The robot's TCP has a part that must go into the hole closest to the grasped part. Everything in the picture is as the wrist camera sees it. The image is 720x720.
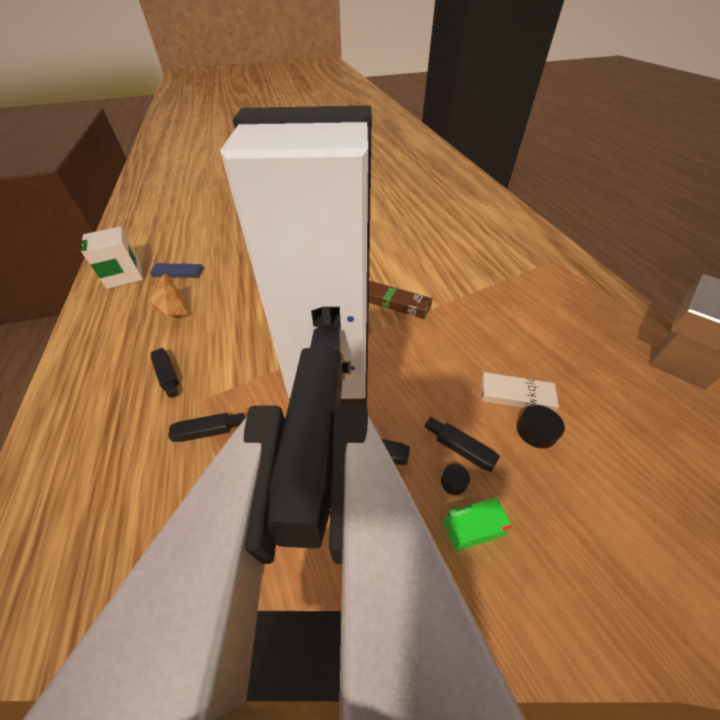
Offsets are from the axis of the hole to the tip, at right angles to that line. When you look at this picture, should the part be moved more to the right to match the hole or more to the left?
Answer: left

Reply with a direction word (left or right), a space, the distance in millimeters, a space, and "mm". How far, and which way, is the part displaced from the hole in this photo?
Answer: right 0.8 mm

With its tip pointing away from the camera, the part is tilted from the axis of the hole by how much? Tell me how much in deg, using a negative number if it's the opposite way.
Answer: 5.7

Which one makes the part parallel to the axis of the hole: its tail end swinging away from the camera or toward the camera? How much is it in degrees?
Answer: away, 5.7 degrees

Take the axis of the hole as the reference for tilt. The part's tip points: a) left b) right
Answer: b

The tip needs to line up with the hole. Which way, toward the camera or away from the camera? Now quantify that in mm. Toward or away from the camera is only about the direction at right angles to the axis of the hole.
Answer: toward, 3.6 mm

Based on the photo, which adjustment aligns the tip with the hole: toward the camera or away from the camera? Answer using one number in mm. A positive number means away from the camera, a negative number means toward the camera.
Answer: -3.6

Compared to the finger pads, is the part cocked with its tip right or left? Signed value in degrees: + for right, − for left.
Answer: 2.6

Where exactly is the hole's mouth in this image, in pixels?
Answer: (326, 318)

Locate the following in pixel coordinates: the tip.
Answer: (327, 336)

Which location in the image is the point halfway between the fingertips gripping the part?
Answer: (311, 420)

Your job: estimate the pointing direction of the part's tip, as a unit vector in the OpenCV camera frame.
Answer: [0.05, -0.68, 0.73]

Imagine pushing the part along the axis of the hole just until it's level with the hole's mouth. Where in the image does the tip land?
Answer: (328, 327)
